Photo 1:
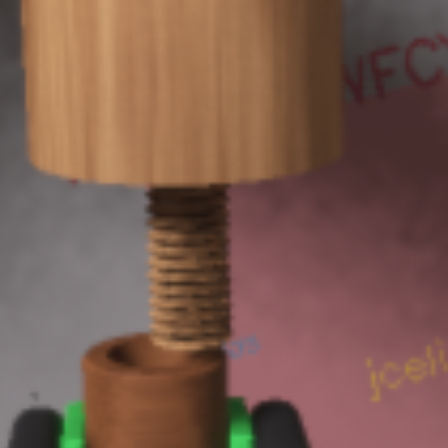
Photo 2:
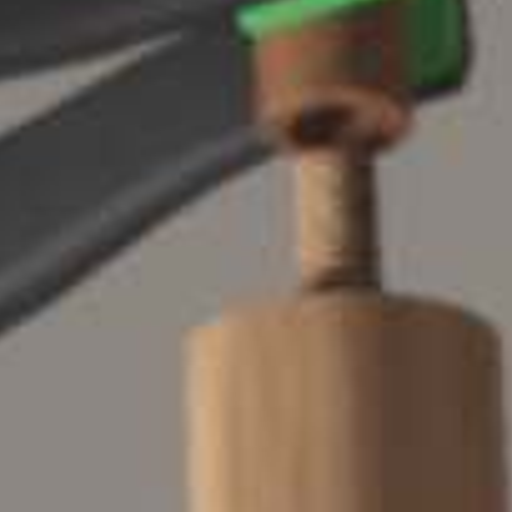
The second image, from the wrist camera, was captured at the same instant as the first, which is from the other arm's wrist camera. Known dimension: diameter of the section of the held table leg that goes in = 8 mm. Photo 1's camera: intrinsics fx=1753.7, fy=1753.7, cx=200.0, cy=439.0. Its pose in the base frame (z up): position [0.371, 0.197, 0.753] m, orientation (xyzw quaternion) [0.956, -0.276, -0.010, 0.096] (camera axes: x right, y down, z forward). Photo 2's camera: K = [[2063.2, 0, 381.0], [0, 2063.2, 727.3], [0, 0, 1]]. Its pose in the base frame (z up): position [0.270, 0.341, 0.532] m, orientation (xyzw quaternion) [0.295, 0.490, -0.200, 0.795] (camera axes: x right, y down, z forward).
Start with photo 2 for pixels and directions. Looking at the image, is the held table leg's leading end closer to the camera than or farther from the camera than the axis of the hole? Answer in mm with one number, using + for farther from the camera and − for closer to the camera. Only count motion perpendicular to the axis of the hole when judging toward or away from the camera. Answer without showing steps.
4.0

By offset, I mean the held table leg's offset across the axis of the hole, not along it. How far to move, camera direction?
4.0 mm toward the camera.

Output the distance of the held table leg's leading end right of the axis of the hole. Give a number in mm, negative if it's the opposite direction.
-0.3
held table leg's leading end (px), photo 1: x=191, y=339
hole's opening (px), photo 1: x=154, y=352
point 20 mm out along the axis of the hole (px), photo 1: x=147, y=146
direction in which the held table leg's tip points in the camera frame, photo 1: [0.02, 0.94, 0.35]
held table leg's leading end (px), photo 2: x=335, y=168
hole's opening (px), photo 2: x=337, y=130
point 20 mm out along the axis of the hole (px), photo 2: x=346, y=339
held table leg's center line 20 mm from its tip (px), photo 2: x=344, y=373
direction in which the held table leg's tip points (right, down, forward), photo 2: [-0.04, -0.98, 0.18]
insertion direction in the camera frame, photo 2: [-0.04, -0.98, 0.18]
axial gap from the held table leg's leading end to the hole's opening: 1.8 mm
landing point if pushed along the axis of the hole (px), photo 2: x=334, y=150
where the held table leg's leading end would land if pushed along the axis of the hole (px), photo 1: x=191, y=357

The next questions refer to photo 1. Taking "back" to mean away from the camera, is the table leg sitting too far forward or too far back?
too far forward
